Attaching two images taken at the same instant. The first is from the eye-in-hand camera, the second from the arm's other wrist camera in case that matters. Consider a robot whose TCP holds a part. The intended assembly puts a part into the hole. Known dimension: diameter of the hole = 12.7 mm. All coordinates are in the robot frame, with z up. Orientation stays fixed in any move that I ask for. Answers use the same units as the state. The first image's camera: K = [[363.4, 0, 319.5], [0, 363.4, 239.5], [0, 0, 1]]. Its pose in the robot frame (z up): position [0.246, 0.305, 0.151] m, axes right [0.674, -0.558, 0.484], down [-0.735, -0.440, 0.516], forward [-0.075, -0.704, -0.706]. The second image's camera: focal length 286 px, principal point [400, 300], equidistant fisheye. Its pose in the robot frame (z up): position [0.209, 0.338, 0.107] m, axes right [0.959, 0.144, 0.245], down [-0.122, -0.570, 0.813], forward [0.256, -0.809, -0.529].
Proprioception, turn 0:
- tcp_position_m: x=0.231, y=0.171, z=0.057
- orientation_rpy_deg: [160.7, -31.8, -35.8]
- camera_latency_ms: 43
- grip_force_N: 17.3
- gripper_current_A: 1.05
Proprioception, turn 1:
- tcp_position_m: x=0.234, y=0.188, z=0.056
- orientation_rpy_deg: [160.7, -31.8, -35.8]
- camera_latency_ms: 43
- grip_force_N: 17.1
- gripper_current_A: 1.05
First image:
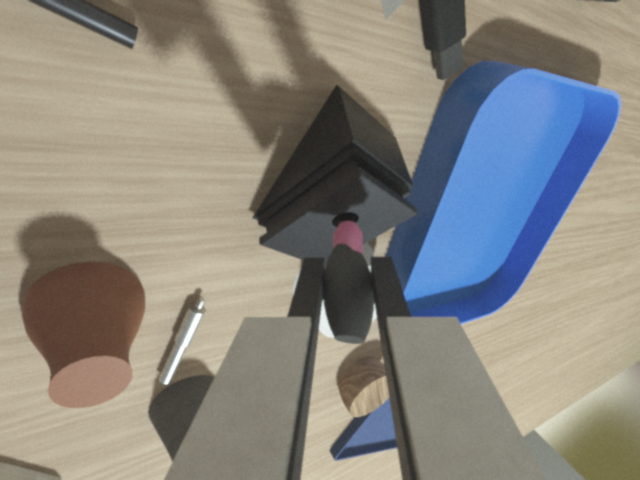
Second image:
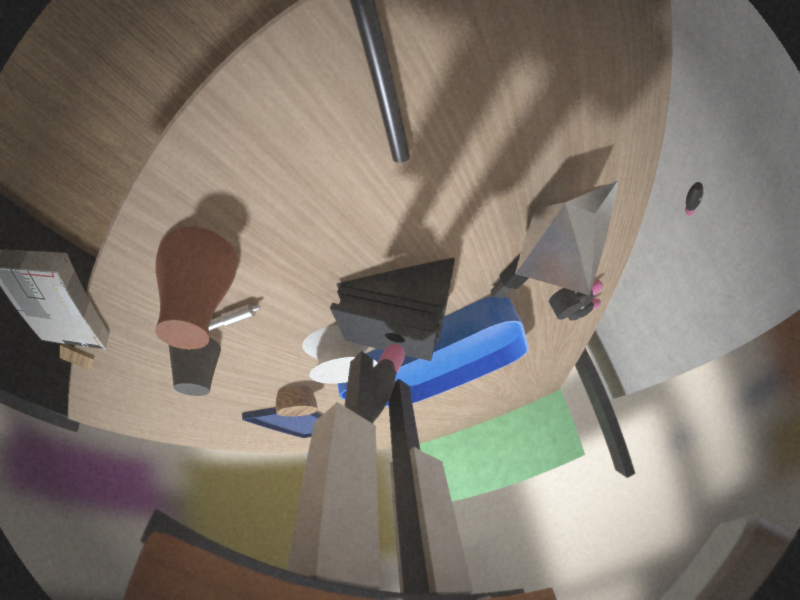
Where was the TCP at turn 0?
x=0.231, y=0.171, z=0.057
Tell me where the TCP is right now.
x=0.234, y=0.188, z=0.056
